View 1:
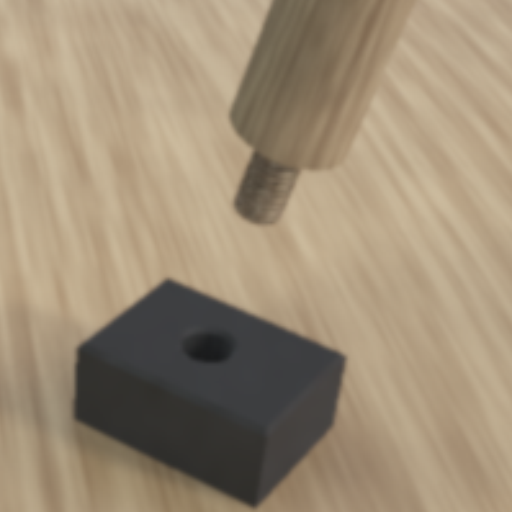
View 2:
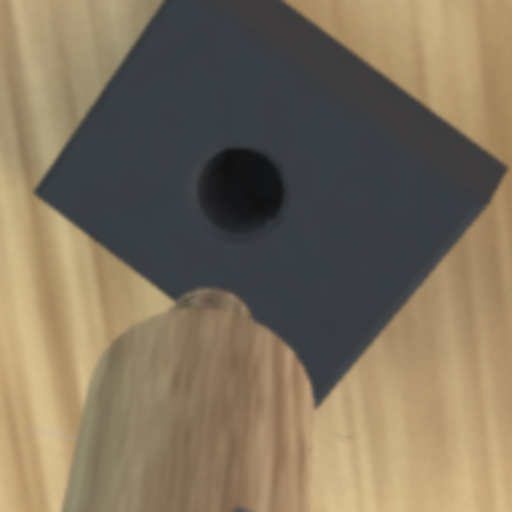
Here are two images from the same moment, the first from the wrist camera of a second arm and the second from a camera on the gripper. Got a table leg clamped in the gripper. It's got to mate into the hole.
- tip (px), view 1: (256, 210)
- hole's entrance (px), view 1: (207, 344)
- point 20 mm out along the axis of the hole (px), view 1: (216, 265)
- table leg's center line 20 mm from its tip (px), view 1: (290, 129)
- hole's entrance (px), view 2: (238, 192)
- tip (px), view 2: (209, 327)
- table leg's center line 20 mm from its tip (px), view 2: (198, 412)
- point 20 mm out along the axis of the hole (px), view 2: (197, 233)
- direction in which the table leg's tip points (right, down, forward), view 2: [0.20, -0.50, 0.84]
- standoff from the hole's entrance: 36.8 mm
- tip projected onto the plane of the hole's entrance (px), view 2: (282, 241)
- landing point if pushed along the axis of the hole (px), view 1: (236, 362)
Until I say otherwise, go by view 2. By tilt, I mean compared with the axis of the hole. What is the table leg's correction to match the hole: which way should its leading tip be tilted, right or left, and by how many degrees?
Right, 11 degrees
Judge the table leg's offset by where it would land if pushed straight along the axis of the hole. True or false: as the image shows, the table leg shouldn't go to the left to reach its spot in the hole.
False
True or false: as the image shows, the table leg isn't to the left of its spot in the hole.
True
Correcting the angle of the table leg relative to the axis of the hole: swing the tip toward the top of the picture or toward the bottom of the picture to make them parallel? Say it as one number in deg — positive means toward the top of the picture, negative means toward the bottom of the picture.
-7
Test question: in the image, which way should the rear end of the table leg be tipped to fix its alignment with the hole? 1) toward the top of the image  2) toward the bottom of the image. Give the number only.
1
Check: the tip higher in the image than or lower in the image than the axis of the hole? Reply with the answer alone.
lower
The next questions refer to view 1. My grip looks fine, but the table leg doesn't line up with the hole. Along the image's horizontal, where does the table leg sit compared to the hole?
To the right of it.
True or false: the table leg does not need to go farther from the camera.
False
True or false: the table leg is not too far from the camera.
True
